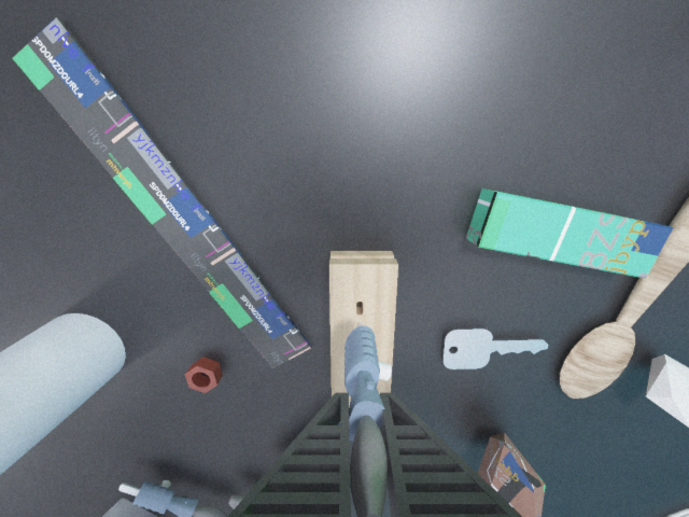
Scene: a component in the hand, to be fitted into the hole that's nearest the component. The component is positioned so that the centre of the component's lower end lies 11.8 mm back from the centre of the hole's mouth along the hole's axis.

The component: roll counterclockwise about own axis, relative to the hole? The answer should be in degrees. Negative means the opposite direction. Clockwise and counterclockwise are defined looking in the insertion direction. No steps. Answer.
-16
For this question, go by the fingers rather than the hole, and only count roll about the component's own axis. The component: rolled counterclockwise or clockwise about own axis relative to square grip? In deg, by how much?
Clockwise, 16°
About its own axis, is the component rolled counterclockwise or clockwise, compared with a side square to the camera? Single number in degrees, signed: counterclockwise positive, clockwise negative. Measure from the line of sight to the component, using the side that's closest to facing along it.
-20
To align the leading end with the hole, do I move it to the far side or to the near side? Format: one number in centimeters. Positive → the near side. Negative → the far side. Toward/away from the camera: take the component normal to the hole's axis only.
0.08
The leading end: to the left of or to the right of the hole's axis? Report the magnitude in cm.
Left, 0.10 cm
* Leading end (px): (358, 327)
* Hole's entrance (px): (359, 308)
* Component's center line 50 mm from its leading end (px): (368, 473)
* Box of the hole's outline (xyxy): [356, 301, 363, 315]
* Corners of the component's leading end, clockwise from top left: (358, 321), (362, 322), (359, 333), (354, 331)
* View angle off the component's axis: 31°
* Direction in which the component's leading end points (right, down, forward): [0.01, -0.32, 0.95]
